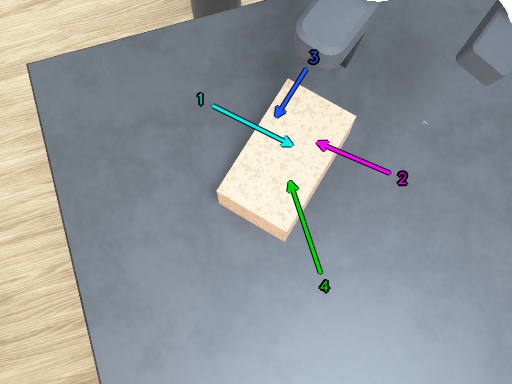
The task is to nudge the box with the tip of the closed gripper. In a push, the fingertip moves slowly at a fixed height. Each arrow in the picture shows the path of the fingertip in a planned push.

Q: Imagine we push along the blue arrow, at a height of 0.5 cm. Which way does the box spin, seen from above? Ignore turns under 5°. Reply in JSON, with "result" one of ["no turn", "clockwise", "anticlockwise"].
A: {"result": "anticlockwise"}
